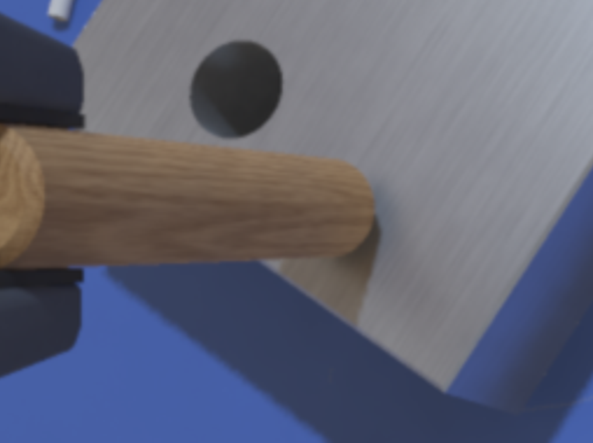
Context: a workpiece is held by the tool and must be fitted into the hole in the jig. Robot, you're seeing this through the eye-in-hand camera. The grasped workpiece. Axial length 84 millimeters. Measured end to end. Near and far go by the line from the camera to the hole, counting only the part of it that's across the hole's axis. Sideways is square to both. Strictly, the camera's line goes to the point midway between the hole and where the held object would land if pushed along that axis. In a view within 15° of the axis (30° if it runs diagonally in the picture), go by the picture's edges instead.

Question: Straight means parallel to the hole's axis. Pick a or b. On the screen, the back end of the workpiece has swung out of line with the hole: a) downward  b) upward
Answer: a
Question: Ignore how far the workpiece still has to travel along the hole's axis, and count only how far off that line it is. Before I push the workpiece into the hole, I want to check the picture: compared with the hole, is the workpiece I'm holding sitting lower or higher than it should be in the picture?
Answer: lower
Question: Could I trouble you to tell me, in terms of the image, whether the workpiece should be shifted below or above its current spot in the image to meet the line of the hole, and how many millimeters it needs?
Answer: Above, 7.9 mm
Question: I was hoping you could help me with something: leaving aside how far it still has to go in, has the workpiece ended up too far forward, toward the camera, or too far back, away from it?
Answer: forward
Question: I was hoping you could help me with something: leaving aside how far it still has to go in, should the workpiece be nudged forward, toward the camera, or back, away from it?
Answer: back
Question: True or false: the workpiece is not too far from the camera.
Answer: True
